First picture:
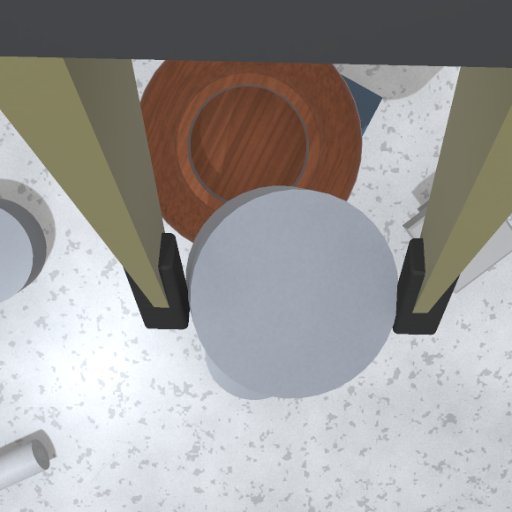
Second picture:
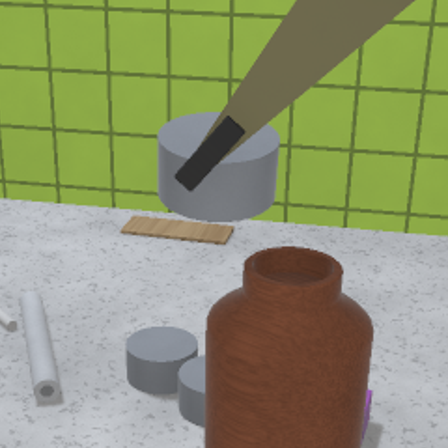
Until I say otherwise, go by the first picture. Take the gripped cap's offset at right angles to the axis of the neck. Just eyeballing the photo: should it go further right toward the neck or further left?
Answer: It should go further left.

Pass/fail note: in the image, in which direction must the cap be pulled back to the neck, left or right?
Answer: Left

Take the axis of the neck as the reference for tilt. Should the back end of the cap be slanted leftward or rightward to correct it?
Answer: It should be slanted leftward.

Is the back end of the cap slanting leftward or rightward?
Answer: It slants rightward.

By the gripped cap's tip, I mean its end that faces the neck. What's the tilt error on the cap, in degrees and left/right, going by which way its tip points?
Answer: 7° left

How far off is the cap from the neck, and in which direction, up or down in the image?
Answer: 28 mm down

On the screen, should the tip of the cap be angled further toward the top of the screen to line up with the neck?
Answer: Yes

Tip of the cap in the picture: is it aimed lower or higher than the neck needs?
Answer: lower

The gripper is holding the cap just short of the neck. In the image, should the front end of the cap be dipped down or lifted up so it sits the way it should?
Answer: up
